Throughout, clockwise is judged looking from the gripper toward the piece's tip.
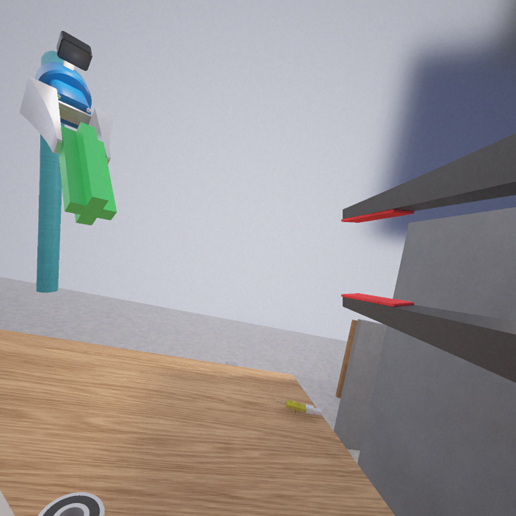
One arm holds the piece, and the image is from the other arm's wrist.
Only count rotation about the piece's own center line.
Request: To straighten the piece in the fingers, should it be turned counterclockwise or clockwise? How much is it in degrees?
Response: 2° clockwise
